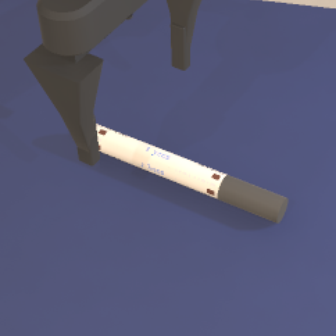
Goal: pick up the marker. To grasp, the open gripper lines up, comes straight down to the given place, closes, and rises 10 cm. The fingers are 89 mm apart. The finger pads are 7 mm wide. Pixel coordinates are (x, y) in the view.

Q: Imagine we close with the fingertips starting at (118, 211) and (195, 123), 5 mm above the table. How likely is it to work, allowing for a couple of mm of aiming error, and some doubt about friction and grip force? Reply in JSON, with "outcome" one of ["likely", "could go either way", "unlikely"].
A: {"outcome": "likely"}
